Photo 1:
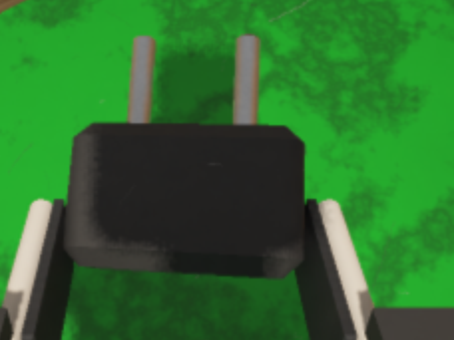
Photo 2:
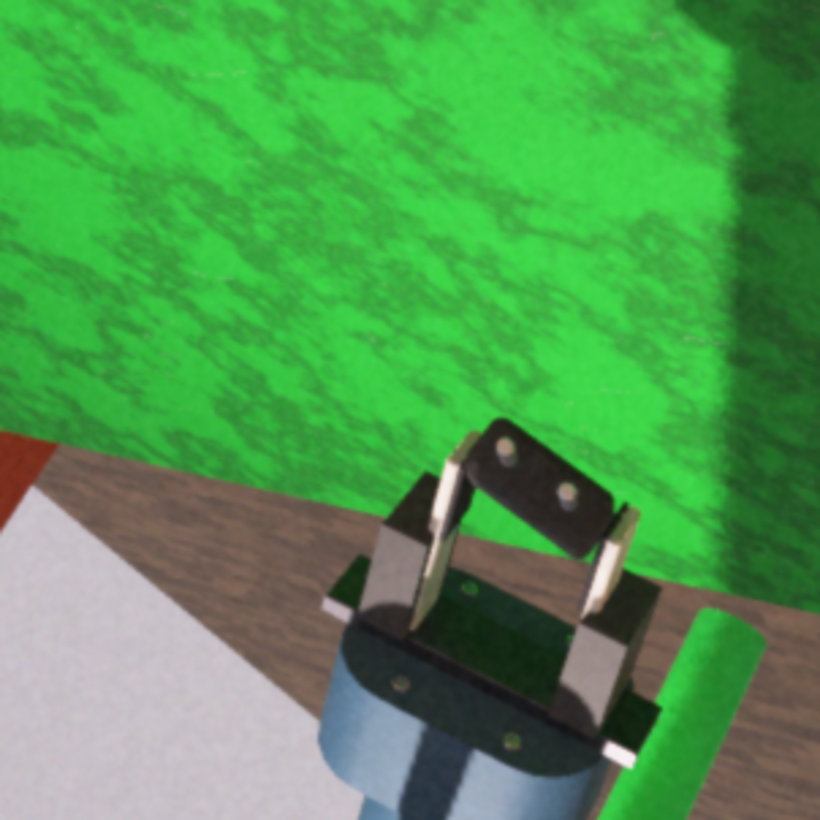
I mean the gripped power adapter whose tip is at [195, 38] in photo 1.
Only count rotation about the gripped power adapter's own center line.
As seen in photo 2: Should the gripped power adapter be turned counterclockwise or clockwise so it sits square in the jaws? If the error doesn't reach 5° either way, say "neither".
Counterclockwise

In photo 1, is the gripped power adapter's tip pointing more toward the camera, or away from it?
Away

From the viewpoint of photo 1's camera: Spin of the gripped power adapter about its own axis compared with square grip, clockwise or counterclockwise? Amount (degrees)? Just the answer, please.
Counterclockwise, 9°
